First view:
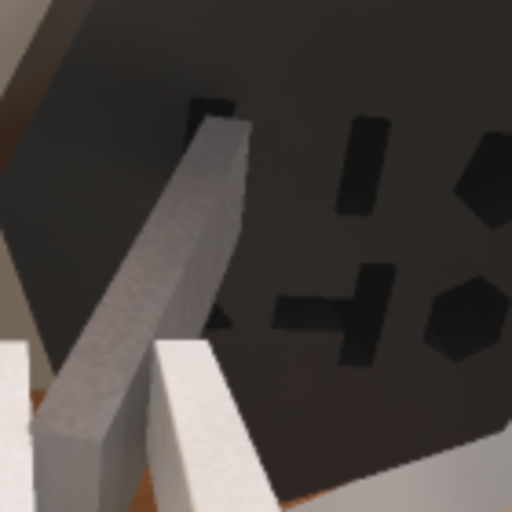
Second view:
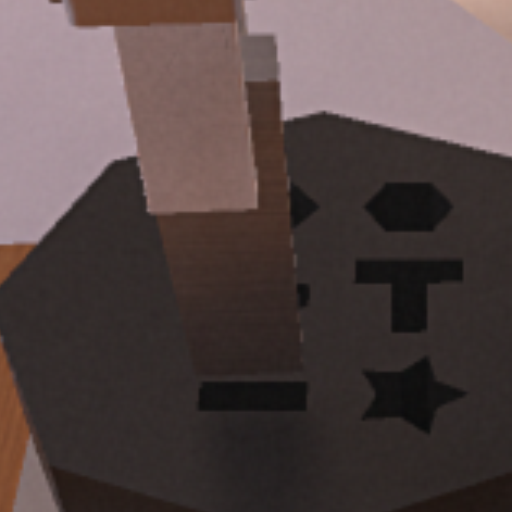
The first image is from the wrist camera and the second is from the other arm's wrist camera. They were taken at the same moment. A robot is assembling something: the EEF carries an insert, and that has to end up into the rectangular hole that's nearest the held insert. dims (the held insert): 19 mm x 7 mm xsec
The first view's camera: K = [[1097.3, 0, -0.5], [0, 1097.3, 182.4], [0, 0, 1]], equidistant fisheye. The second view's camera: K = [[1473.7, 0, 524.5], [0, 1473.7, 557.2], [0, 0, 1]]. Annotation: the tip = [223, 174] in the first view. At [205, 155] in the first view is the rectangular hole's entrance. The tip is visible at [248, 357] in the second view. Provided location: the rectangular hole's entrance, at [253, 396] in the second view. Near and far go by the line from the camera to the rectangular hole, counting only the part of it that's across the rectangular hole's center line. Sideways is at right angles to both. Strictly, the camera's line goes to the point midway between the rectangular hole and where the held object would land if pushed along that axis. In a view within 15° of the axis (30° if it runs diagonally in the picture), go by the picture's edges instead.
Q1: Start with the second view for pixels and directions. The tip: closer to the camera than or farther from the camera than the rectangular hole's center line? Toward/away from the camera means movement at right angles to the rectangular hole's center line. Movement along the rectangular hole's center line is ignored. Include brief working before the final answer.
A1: The second view: tip at [248, 357], rectangular hole at [253, 396]
The first view: tip at [223, 174], rectangular hole at [205, 155]
Let g be the gap along the axis, d the offset away from the second view's camera, and s the offset to the right in the second view
s ≈ 0.3 mm
In the second view it looks 7.0 mm out along the axis: 0.72 g + 0.69 d = 7.0
In the first view it looks 1.4 mm across the axis (right is positive): 0.92 d - 0.38 s = 1.4
Solving: g = 8.1 mm, d = 1.6 mm
Answer: farther

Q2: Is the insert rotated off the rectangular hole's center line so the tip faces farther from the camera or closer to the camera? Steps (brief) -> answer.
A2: If it were straight, the insert would be seen about 48° from end-on
It's seen about 27° from end-on
Its back end leans 48 - 27 = 21° closer to the camera, so its tip points farther from the camera
Answer: farther

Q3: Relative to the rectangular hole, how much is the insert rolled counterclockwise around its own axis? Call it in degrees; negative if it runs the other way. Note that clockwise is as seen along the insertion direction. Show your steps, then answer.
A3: Across its tip, its midline runs from [194, 359] to [302, 354]
Matched to the rectangular hole, that would run from [194, 355] to [302, 358]
So it's rolled about 4° counterclockwise
Answer: 4

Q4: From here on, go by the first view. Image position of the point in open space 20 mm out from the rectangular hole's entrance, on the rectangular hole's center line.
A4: [228, 204]

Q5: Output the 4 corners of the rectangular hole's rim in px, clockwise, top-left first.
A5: [190, 96], [236, 100], [218, 211], [174, 208]

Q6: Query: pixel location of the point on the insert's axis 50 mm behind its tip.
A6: [149, 335]

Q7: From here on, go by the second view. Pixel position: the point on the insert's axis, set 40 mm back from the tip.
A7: [230, 240]

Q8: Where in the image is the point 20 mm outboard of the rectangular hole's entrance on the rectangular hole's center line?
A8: [240, 312]

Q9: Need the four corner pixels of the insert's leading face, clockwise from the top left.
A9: [194, 341], [301, 337], [303, 372], [195, 377]

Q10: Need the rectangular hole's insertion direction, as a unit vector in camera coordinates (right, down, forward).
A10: [-0.04, 0.64, 0.77]

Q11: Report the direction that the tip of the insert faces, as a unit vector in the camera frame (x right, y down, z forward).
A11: [-0.10, 0.32, 0.94]

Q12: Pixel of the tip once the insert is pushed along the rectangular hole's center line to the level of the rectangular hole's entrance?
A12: [253, 389]

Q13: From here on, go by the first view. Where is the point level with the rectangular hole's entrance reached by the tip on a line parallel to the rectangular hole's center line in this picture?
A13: [214, 156]
